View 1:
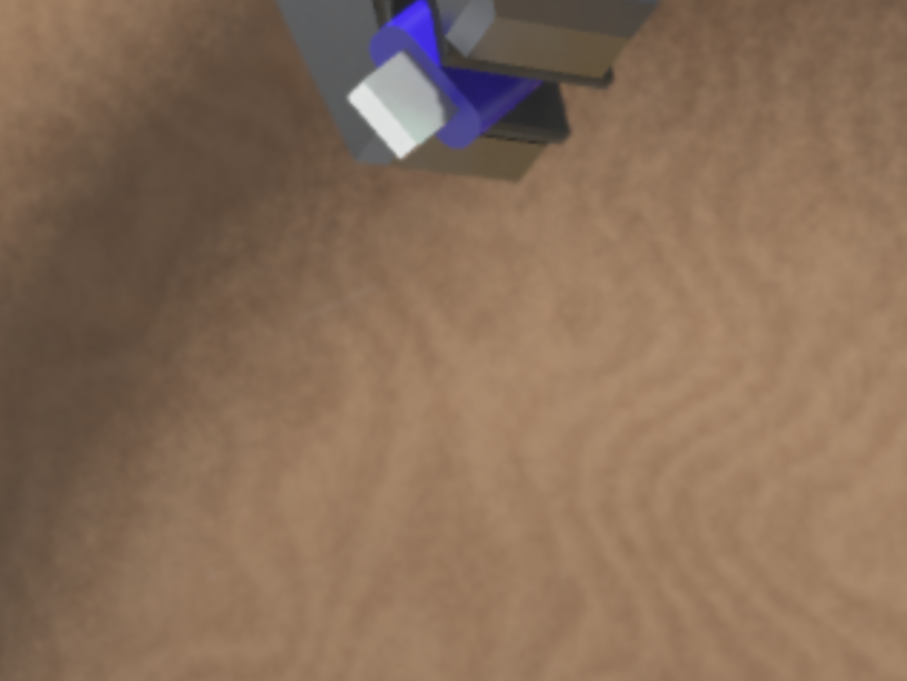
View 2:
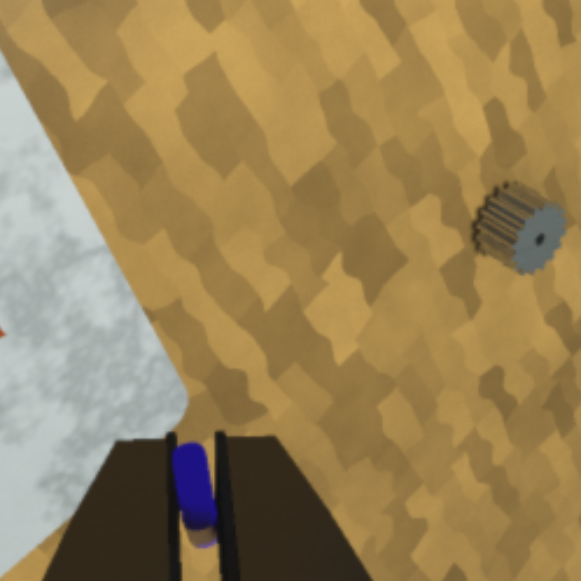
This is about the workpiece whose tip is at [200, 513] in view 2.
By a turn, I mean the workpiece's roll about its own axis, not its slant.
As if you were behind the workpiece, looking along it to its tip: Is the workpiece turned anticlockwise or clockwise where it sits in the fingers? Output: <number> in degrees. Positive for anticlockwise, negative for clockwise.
8
